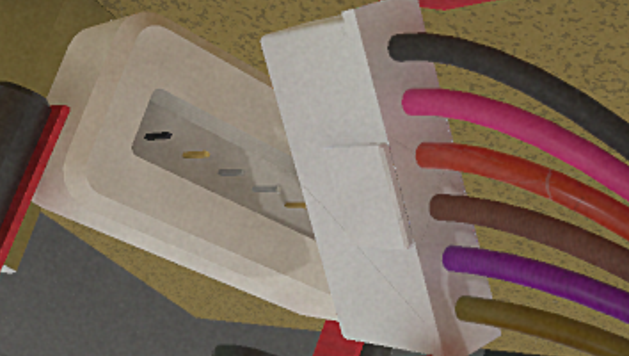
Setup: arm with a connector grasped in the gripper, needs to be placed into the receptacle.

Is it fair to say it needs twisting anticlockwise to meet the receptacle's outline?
Yes

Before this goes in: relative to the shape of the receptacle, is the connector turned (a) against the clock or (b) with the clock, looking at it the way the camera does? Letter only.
b

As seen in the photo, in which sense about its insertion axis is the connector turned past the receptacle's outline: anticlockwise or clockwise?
clockwise

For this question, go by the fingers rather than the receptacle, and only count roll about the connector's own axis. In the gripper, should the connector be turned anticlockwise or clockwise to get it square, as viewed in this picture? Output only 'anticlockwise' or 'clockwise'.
clockwise

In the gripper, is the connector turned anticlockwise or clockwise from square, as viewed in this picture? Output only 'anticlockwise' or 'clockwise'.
anticlockwise

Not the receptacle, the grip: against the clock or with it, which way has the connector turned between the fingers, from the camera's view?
against
